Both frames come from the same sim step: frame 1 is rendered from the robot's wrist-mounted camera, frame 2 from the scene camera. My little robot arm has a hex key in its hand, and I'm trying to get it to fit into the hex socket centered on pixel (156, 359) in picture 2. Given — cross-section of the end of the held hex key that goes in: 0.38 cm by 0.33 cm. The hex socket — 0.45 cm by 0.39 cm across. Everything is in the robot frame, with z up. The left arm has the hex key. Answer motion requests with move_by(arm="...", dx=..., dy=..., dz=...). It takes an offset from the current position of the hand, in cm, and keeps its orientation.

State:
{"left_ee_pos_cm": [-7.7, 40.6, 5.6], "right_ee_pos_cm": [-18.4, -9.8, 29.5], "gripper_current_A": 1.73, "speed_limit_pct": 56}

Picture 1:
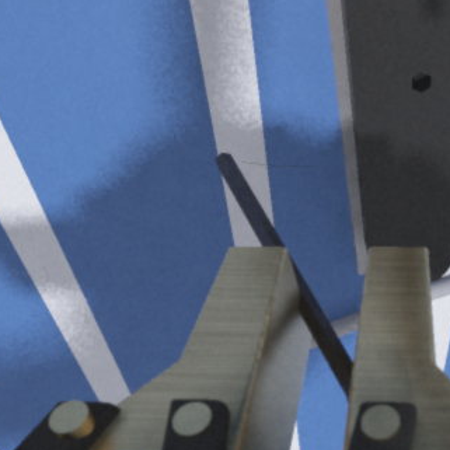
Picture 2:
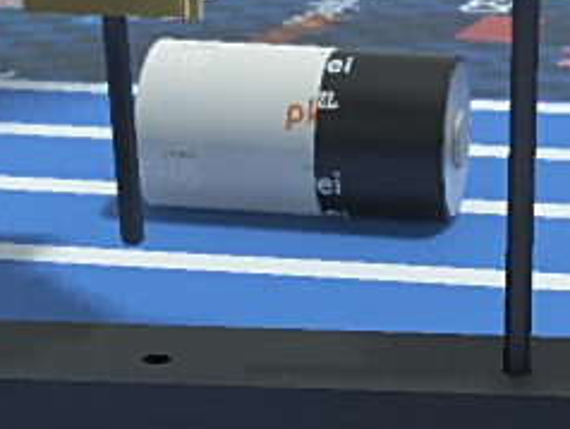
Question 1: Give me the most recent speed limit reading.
56%
